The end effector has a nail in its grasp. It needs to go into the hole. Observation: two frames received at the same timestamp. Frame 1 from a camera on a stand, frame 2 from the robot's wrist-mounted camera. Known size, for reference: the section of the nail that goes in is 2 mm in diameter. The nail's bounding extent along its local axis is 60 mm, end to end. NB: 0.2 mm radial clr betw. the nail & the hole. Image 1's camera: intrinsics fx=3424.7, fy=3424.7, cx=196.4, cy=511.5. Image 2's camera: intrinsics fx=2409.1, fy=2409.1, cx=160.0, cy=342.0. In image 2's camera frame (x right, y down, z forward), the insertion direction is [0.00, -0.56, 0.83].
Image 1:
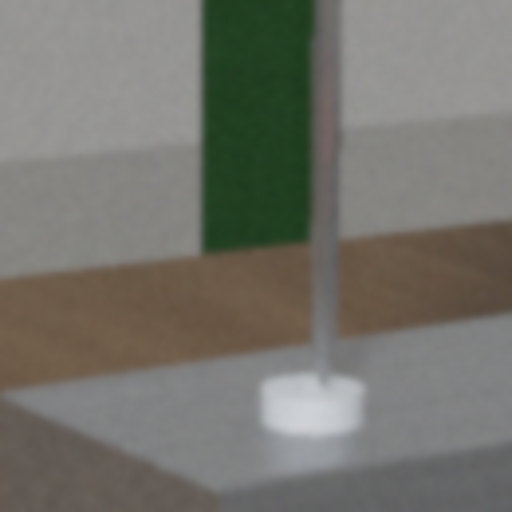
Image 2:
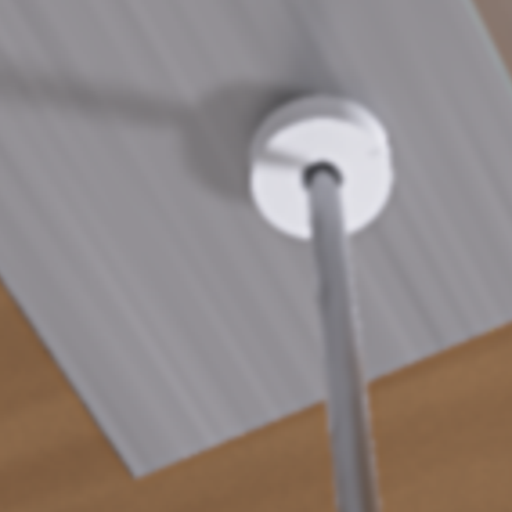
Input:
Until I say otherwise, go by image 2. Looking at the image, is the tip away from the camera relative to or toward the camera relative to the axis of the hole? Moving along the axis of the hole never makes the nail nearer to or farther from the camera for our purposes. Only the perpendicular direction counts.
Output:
Toward
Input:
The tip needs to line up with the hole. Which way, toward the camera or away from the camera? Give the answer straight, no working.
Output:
Away
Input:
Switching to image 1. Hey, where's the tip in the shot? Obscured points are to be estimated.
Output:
(323, 385)
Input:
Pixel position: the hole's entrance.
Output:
(313, 387)
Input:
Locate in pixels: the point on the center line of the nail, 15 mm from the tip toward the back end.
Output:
(325, 191)
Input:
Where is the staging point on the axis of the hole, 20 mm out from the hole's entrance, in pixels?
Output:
(315, 128)
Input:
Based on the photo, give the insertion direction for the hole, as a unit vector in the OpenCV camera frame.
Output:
[0.00, 0.96, 0.29]
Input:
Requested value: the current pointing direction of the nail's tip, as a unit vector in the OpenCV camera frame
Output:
[0.00, 0.96, 0.29]
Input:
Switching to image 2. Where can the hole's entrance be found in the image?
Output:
(321, 179)
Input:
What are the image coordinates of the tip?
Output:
(321, 169)
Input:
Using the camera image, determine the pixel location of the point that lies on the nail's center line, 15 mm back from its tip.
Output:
(337, 316)
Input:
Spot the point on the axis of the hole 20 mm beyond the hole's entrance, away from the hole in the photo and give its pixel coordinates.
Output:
(343, 383)
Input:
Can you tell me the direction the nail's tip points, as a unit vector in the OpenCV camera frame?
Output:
[0.00, -0.56, 0.83]
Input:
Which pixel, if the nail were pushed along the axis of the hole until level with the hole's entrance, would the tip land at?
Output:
(321, 167)
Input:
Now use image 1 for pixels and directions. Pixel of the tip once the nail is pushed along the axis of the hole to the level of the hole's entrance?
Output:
(323, 387)
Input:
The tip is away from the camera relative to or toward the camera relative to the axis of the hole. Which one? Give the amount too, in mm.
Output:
0 mm
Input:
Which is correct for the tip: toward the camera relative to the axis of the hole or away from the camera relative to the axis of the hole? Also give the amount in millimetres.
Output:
0 mm
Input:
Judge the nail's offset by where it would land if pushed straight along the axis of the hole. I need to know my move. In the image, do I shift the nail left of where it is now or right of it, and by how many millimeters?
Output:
Left of it, 1 mm
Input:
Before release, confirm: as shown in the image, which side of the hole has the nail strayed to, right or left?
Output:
Right
